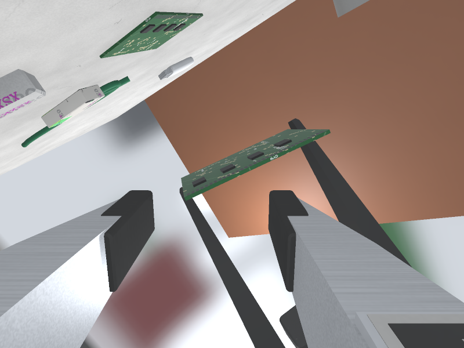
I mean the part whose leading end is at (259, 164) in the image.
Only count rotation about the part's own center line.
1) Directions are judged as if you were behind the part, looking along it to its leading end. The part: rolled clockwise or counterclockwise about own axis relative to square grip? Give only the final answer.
counterclockwise

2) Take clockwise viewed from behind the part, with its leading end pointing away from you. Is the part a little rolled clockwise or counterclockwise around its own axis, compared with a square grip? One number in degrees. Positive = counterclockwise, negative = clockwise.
6

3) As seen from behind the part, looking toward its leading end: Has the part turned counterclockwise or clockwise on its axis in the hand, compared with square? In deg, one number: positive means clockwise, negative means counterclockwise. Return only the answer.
-6

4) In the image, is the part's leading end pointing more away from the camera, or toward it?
toward
